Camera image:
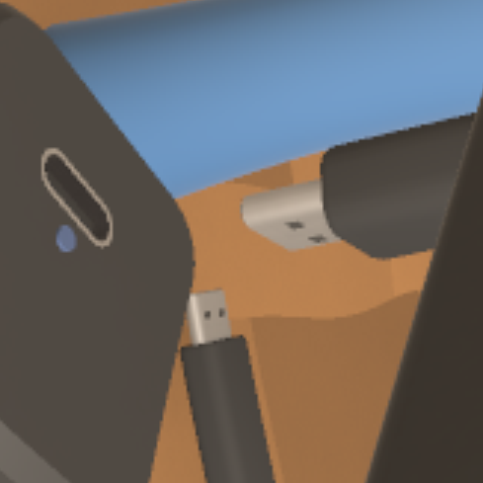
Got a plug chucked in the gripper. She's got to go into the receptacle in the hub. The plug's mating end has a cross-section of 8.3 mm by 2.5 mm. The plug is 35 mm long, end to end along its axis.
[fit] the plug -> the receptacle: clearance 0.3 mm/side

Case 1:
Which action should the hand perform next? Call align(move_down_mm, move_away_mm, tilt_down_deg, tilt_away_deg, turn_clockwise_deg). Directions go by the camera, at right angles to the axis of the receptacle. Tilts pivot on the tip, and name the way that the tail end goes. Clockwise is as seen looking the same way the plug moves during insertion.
align(-6.0, 0.2, -3, 0, 25)
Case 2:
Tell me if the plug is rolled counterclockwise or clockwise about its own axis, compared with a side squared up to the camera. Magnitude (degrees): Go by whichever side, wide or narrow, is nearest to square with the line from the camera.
22° clockwise
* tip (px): [266, 224]
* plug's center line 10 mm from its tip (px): [389, 197]
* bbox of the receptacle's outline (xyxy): [44, 154, 109, 241]
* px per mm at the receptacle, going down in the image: 12.7
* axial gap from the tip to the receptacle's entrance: 16.0 mm
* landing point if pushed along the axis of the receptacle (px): [97, 271]
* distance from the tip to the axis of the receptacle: 6.0 mm
